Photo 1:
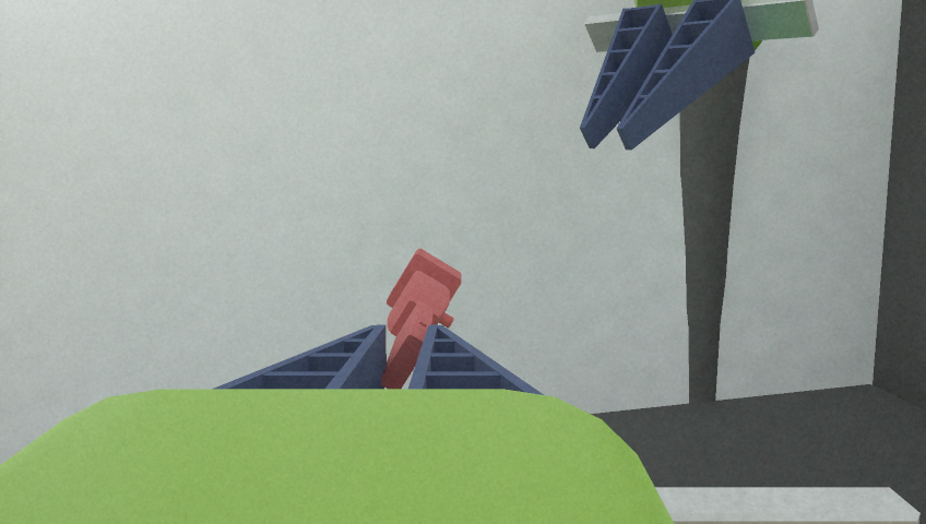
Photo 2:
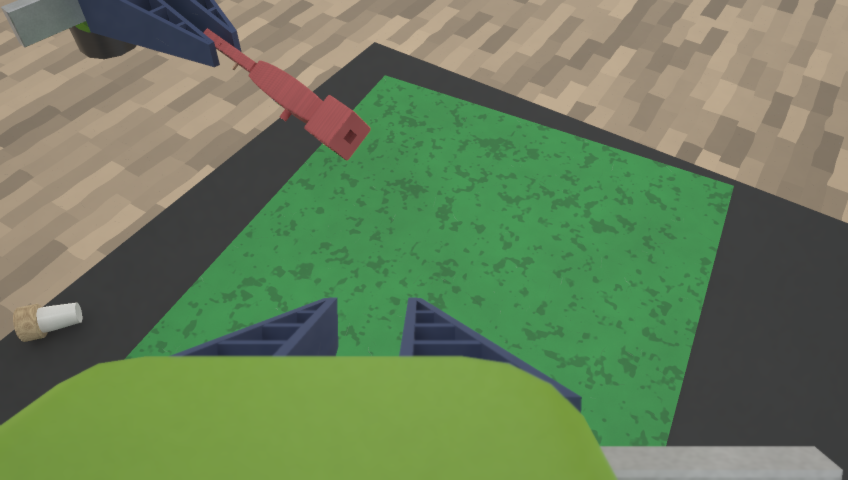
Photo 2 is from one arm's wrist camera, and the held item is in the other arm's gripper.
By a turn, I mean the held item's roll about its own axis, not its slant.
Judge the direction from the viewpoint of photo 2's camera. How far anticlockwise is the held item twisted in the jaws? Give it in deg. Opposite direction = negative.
32
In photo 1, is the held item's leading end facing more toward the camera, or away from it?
Away
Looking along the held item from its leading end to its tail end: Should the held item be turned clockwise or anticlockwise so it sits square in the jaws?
Clockwise
